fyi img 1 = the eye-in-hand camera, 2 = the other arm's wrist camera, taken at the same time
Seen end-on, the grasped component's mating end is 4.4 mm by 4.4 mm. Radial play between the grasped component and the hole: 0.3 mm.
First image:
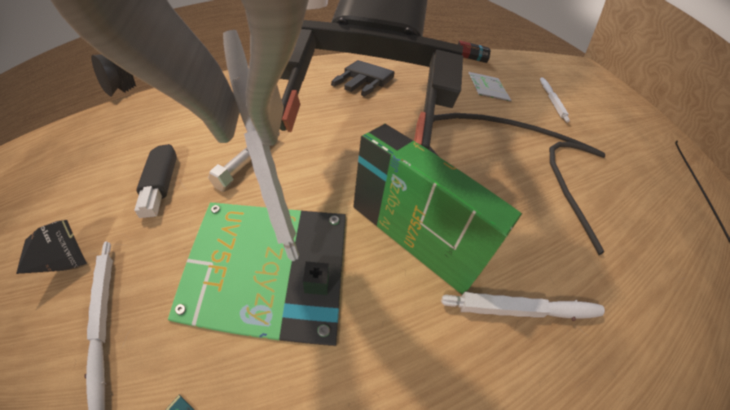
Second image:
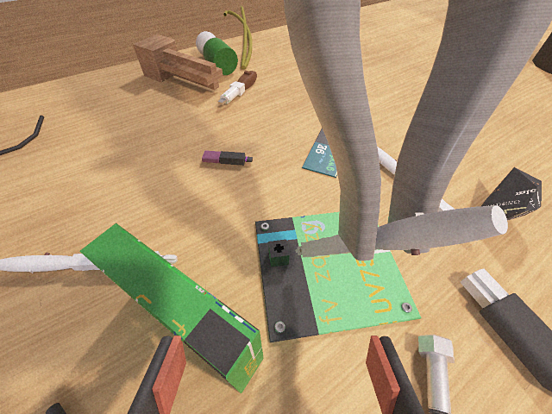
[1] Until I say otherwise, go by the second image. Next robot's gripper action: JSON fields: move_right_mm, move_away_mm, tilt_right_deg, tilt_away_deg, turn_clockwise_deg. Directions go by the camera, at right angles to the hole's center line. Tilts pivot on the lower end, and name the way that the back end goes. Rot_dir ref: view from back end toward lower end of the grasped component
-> {"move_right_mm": -10.1, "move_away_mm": 1.8, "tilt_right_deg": -24, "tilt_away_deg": 23, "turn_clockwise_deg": 1}
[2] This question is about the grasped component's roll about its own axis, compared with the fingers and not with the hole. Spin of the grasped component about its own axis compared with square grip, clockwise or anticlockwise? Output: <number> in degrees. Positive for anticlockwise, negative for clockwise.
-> -3
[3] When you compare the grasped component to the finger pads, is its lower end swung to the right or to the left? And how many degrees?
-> Left, 18 degrees
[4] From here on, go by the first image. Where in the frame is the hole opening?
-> (316, 272)
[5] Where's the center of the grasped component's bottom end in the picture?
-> (294, 258)
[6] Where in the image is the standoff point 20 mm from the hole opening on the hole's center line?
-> (314, 244)
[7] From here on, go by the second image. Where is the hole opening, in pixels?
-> (278, 248)
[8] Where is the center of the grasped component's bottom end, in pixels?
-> (298, 251)
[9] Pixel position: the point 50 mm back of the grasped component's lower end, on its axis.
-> (363, 240)
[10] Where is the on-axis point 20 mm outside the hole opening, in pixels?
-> (279, 226)
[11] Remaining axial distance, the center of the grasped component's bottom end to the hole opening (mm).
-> 2.0 mm
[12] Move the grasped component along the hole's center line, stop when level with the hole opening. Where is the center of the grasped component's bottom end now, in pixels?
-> (298, 253)
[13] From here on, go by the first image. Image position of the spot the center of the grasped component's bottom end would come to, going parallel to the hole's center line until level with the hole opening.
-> (294, 261)
